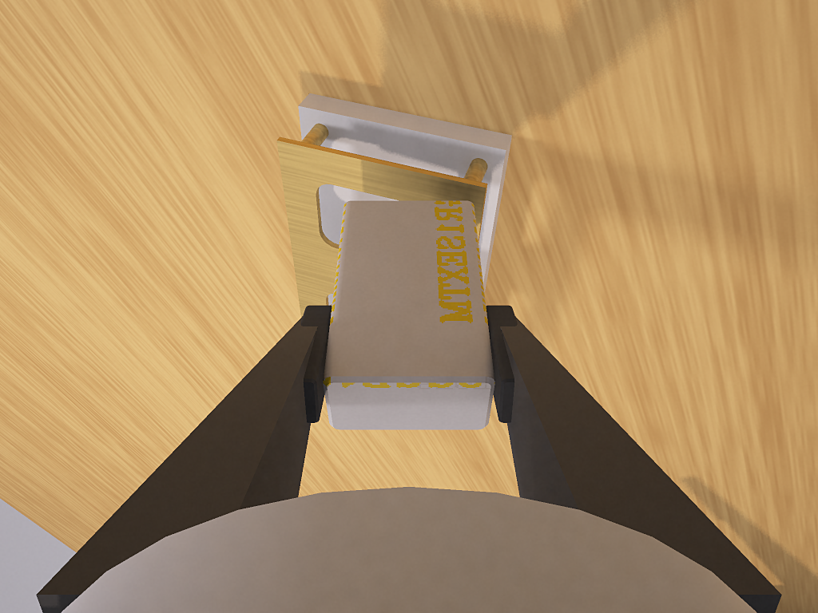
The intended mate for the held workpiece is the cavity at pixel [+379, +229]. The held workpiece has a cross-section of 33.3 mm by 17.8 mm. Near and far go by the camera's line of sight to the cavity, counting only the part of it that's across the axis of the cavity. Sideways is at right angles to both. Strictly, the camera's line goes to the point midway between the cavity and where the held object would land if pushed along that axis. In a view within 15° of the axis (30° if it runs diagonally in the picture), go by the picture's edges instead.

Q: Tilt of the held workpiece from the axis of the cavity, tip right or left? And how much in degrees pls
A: left, 17 degrees
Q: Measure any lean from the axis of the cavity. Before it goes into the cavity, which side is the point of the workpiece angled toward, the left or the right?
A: It's angled toward the left.
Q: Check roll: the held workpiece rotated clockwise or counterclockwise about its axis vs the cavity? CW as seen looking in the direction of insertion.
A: counterclockwise
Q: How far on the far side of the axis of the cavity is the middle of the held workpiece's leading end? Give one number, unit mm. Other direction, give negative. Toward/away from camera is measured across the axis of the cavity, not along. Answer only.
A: -17.7
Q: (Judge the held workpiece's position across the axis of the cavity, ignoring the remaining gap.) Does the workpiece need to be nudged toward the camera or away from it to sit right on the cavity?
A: Away from it
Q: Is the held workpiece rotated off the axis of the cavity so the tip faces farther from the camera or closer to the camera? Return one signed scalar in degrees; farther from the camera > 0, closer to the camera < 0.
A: 8
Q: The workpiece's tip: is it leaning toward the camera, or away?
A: away
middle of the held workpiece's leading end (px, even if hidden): (409, 226)
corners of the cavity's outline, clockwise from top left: (314, 180), (447, 212), (441, 275), (320, 244)
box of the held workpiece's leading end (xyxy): [347, 201, 470, 249]
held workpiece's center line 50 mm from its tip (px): (409, 376)
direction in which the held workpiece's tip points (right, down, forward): [0.00, -0.72, 0.70]
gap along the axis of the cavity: 11.6 mm
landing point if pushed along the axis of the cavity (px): (422, 200)
